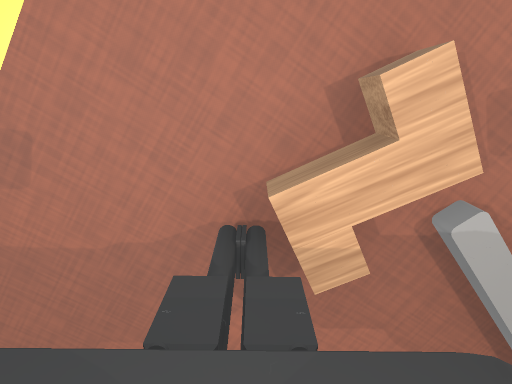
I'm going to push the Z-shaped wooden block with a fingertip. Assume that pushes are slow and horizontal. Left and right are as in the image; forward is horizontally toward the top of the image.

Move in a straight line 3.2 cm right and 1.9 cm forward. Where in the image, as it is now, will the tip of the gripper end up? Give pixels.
[302, 209]

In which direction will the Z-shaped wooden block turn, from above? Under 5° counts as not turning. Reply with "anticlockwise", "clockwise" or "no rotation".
no rotation
